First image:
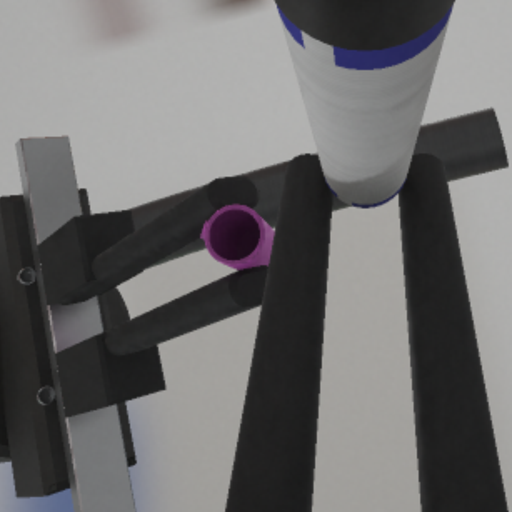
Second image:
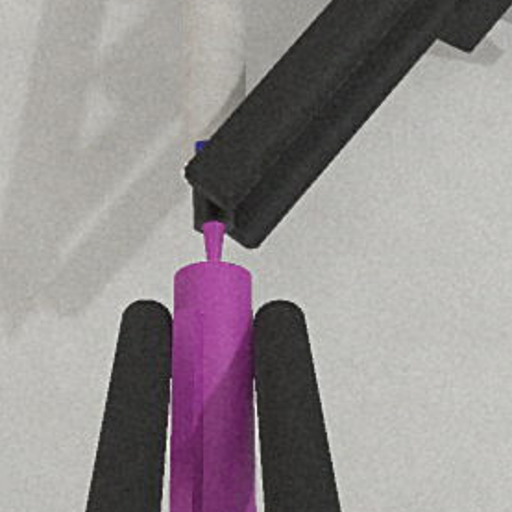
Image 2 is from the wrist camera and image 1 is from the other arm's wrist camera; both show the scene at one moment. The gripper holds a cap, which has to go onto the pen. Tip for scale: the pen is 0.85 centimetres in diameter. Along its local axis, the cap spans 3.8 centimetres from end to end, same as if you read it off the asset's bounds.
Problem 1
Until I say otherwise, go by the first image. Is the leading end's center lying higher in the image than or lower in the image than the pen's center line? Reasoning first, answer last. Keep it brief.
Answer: Leading end at [234, 234], pen at [365, 187]
Gap along the axis ≈ 13.1 mm
Pushed straight on, it lands at [222, 226]
Its miss has a component of 38.6 px down in the image
Scale that way ≈ 5.73 px/mm
Offset = 38.6 / 5.73 = 6.7 mm
Answer: Lower
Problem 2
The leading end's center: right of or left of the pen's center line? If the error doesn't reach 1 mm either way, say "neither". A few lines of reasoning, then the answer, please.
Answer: Leading end at [234, 234], pen at [365, 187]
Gap along the axis ≈ 13.1 mm
Pushed straight on, it lands at [222, 226]
Its miss has a component of 142.6 px left
Scale that way ≈ 5.75 px/mm
Offset = 142.6 / 5.75 = 24.8 mm
Answer: Left
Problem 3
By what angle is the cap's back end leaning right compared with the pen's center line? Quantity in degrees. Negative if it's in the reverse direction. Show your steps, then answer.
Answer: Leading end at [234, 234]
30 mm back along its center line: [256, 249]
If it were straight, that would be at [256, 249]
The difference has a component of 0.0 px right
At about 4.39 px/mm, that's 0.0 / 4.39 = 0.0 mm
Its back end leans asin(0.0 / 30) = 0° that way
Answer: 0
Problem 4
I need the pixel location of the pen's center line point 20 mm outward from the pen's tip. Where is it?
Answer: [365, 204]
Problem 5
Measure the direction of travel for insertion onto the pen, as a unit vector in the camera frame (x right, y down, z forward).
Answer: [-0.01, -0.27, -0.96]
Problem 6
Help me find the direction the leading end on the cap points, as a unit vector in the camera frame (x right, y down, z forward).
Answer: [-0.01, -0.27, -0.96]
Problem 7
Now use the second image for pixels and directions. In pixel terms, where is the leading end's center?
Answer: [213, 275]
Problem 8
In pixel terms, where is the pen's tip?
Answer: [213, 262]
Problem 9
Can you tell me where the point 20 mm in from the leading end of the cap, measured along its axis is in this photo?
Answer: [212, 408]
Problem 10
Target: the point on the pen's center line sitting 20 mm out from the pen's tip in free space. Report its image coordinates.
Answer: [213, 368]
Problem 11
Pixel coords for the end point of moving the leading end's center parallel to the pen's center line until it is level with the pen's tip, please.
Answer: [213, 196]
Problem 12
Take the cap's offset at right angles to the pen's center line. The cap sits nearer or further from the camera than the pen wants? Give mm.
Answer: Nearer, 25.7 mm.
